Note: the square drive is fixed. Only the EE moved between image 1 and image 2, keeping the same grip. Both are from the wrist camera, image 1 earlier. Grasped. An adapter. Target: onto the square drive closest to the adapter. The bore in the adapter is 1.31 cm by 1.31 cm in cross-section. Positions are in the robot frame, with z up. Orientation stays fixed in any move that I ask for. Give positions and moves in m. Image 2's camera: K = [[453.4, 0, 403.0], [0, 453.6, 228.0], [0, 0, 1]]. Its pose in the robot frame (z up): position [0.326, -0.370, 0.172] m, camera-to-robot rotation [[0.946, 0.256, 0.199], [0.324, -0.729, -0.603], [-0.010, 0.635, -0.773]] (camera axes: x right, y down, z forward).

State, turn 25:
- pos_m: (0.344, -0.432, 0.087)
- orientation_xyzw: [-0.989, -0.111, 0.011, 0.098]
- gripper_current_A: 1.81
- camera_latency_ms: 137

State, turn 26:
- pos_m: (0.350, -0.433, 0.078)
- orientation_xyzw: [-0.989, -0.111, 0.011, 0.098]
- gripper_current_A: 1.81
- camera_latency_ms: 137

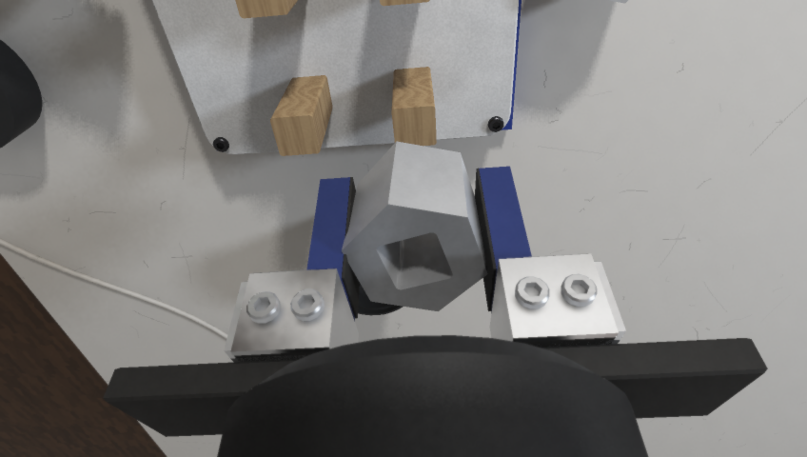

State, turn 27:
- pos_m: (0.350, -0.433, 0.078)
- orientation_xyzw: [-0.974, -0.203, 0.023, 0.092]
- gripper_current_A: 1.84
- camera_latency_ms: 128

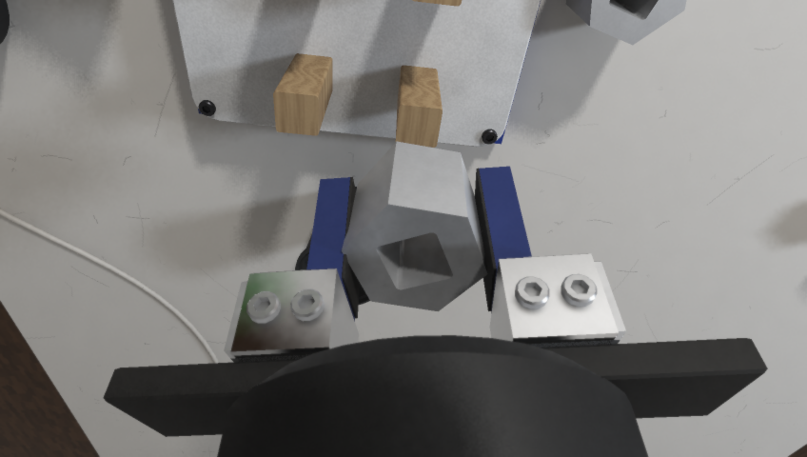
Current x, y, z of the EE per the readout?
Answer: (0.350, -0.433, 0.078)
